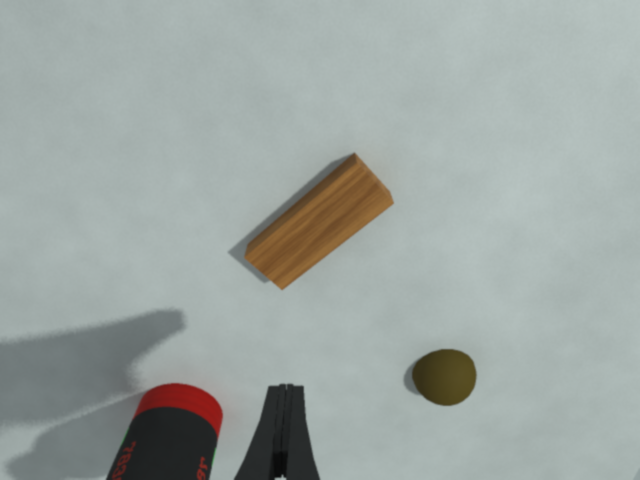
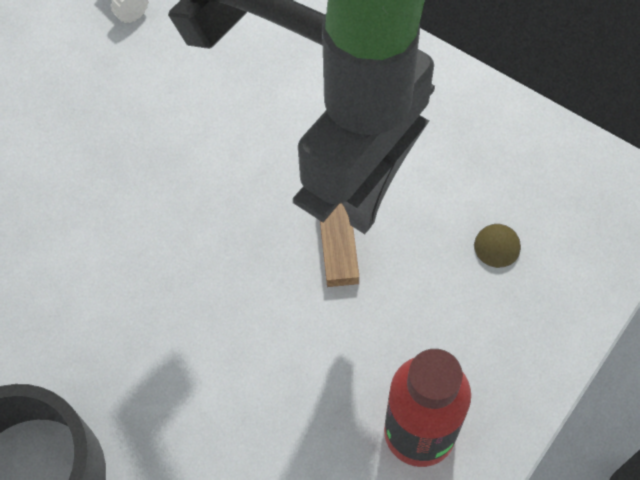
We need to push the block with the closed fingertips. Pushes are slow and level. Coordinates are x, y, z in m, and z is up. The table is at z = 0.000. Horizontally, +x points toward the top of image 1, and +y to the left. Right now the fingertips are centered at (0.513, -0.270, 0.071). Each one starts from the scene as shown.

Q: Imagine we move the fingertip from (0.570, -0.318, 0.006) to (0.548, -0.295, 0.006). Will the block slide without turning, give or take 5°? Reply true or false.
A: true

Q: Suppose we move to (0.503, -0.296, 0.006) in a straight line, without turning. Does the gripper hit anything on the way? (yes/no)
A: no

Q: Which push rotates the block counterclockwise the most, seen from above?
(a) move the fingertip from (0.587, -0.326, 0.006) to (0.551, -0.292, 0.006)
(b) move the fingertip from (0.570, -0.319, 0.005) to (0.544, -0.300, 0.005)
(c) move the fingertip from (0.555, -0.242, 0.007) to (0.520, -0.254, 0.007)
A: (c)

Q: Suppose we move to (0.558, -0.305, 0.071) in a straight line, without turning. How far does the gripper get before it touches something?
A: All the way

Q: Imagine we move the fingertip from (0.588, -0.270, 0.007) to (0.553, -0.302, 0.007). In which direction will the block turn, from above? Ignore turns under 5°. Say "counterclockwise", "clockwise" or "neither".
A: clockwise

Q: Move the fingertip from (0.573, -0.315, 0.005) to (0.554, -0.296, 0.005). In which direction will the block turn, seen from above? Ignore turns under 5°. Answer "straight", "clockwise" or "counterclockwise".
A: straight
